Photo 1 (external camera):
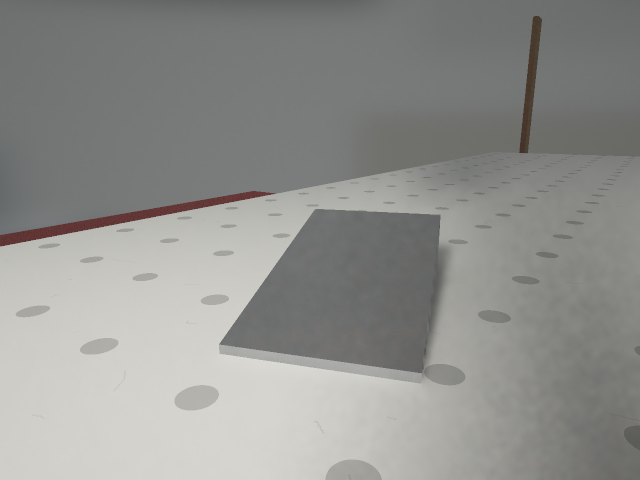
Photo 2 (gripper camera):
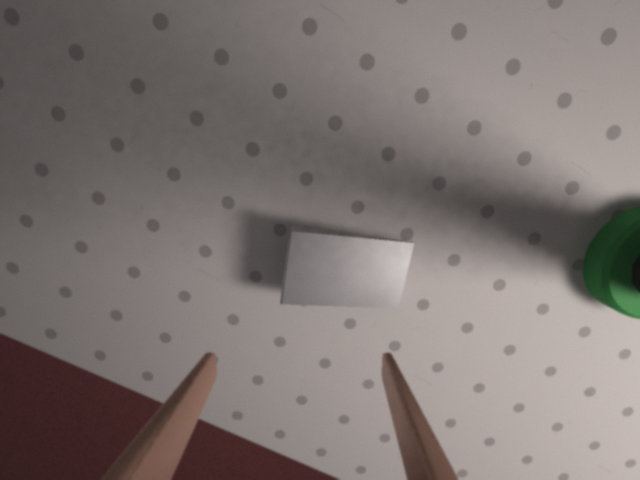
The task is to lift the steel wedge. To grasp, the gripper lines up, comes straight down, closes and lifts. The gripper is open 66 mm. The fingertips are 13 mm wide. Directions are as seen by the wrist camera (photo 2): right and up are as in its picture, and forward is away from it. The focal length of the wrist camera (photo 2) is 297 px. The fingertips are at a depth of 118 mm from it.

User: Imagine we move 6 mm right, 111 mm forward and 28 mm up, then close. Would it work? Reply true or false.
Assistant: false

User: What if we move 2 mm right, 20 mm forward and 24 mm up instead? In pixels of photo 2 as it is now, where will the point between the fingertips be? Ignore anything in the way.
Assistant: [305, 295]

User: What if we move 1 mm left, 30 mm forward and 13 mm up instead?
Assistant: [301, 313]

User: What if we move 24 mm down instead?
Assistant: [298, 424]

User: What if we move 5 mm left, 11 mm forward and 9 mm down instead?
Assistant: [288, 374]
